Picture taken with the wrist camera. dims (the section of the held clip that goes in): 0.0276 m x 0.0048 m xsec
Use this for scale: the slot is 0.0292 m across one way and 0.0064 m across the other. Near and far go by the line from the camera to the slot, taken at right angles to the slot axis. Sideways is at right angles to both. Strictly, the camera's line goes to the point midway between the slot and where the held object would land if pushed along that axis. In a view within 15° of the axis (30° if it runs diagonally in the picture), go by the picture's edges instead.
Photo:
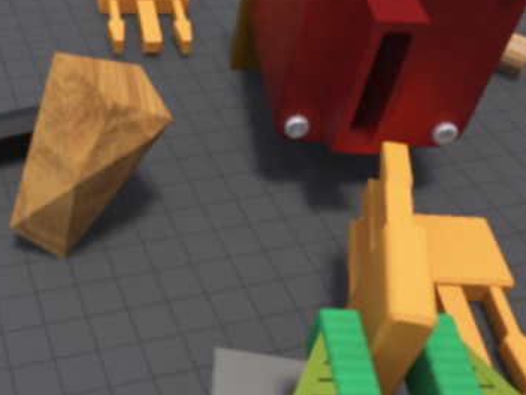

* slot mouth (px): [376, 92]
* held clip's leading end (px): [376, 188]
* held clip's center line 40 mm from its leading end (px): [381, 333]
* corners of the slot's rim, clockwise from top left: [383, 31], [415, 32], [370, 146], [343, 144]
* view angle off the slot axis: 38 degrees
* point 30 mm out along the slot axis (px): [412, 183]
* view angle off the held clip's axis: 41 degrees
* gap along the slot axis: 17.8 mm

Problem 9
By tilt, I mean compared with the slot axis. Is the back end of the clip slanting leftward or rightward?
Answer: It slants leftward.

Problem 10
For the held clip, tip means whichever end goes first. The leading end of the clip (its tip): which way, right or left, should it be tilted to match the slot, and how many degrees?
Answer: Left, 10°

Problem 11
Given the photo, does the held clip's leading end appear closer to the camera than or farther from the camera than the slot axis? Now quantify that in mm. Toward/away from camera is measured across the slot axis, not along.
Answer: farther, 10.3 mm

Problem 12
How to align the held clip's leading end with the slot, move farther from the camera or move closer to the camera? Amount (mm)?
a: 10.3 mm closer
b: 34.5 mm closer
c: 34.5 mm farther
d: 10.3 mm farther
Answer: a
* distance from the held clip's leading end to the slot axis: 12.4 mm
